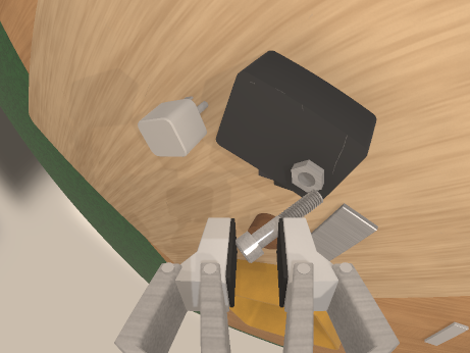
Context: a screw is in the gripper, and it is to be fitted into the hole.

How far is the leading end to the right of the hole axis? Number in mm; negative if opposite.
8

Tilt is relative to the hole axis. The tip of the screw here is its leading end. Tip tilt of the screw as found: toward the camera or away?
As found, the tip is tilted 20° toward the camera.

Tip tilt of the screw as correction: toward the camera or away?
As correction, the tip should be tilted 20° away from the camera.

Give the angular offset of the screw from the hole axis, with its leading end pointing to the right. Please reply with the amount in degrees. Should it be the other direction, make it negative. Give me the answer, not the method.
26

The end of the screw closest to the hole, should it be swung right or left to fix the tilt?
It should be swung left.
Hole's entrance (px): (306, 179)
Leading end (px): (317, 195)
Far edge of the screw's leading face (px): (317, 199)
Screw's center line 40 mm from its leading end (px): (248, 247)
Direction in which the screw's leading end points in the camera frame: [0.80, -0.58, 0.13]
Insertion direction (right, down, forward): [0.43, -0.73, 0.52]
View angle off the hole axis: 46 degrees
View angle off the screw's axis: 69 degrees
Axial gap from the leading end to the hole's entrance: 7 mm
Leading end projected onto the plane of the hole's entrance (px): (322, 185)
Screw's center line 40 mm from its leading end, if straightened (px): (285, 266)
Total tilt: 32 degrees
